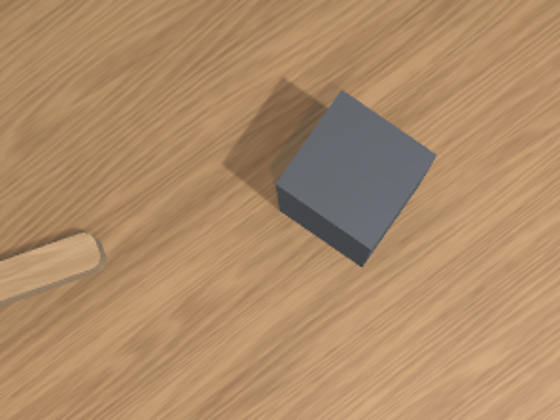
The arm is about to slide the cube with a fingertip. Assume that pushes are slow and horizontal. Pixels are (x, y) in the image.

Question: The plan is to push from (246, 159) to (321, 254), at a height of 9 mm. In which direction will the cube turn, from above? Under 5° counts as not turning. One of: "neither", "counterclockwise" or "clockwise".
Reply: counterclockwise
